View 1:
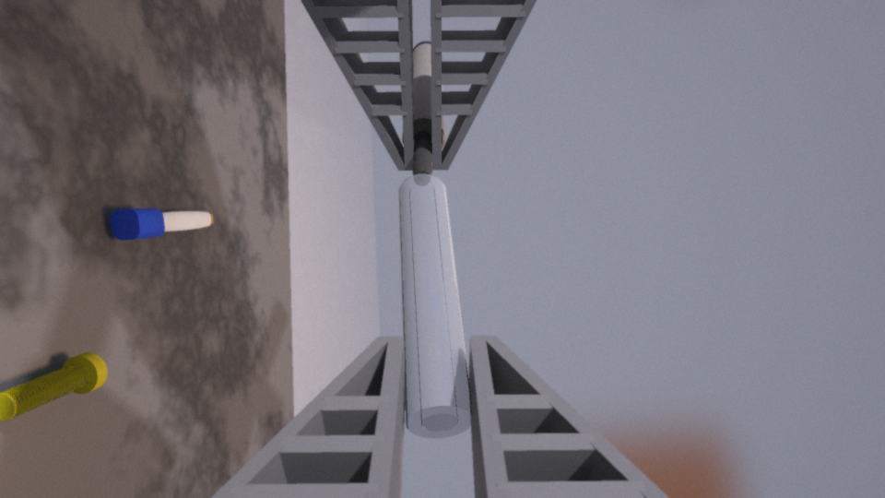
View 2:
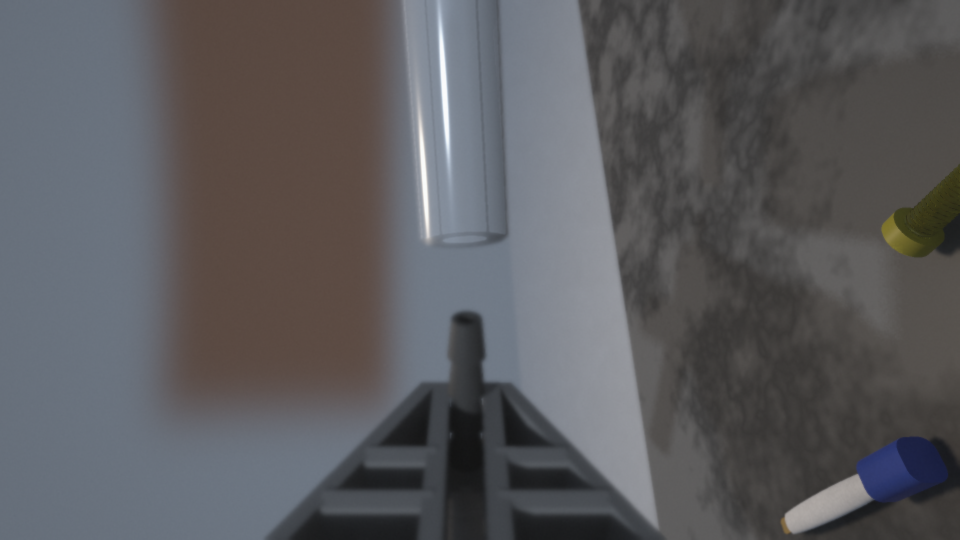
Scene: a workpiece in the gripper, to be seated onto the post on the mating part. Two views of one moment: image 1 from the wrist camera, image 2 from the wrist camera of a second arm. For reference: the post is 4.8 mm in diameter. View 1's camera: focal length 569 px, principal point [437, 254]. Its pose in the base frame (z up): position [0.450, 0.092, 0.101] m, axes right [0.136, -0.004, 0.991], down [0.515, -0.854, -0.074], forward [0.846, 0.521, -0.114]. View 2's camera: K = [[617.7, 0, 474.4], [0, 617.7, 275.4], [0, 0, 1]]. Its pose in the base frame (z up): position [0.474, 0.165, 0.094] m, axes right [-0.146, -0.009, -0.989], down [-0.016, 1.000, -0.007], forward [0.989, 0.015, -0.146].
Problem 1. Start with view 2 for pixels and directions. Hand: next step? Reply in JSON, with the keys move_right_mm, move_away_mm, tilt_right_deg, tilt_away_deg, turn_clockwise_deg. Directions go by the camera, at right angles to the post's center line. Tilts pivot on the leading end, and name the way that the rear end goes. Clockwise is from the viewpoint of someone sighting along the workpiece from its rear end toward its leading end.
{"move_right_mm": 0.2, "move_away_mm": 2.7, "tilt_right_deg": 3, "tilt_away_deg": -13, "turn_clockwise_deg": 0}
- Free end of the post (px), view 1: [422, 178]
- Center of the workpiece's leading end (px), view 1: [422, 191]
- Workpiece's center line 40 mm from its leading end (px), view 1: [435, 362]
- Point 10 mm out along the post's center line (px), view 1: [421, 200]
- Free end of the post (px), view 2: [466, 318]
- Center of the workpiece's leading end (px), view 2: [464, 239]
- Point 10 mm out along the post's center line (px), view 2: [467, 240]
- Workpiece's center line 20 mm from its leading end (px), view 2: [453, 41]
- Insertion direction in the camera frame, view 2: [-0.01, 0.90, 0.43]
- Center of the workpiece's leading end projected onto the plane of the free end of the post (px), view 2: [464, 330]
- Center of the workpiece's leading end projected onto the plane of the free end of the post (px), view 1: [422, 167]
